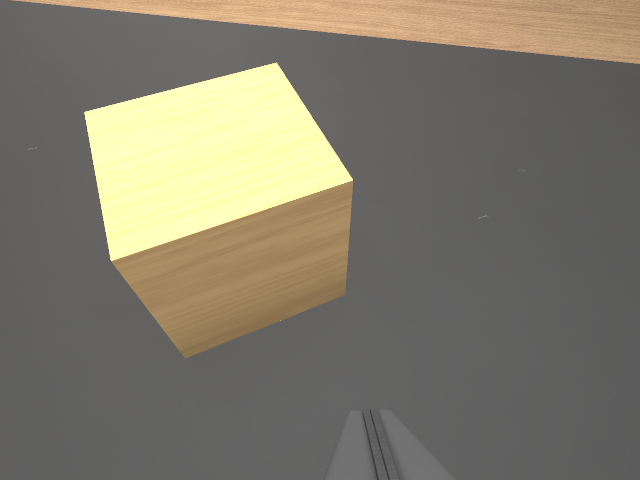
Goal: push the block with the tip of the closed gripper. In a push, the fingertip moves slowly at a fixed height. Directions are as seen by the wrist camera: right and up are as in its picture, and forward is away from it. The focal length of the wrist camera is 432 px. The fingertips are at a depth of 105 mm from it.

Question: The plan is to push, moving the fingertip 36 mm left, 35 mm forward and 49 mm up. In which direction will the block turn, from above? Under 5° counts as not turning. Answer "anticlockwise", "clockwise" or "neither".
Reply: neither

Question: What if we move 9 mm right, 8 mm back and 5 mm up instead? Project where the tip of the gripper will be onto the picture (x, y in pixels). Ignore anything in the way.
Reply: [414, 429]

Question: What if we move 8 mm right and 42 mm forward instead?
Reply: [380, 378]

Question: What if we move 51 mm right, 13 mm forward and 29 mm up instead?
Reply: [551, 304]
